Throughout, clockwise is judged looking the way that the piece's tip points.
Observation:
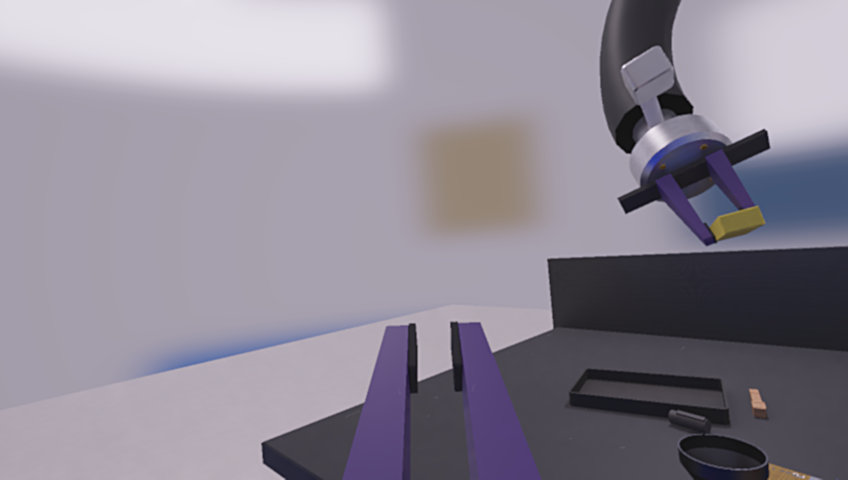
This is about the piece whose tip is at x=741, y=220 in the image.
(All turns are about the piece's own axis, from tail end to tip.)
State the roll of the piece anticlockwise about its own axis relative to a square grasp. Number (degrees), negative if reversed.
9
